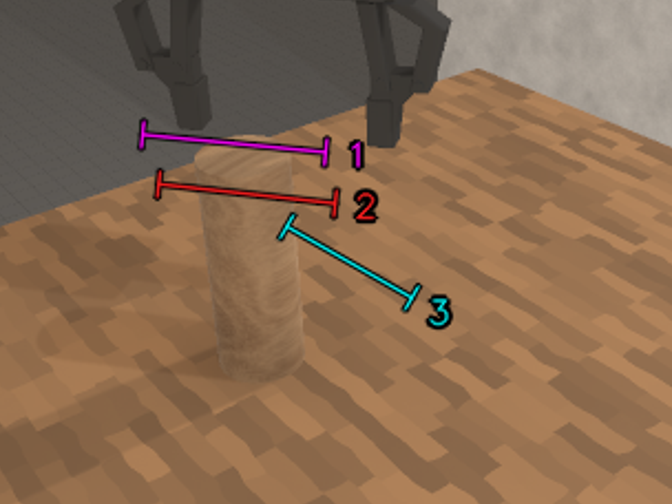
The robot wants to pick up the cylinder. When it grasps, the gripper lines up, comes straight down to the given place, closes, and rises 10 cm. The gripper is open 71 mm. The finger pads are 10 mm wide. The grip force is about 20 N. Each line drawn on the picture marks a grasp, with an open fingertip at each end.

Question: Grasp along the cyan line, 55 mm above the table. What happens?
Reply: A finger hits the cylinder on the way in.
